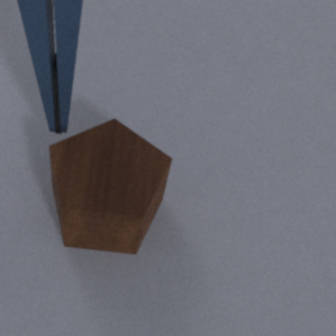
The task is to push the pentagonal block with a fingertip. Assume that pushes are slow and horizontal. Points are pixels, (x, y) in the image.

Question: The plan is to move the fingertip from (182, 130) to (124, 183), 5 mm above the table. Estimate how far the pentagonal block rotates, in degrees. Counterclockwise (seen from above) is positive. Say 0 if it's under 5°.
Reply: 0
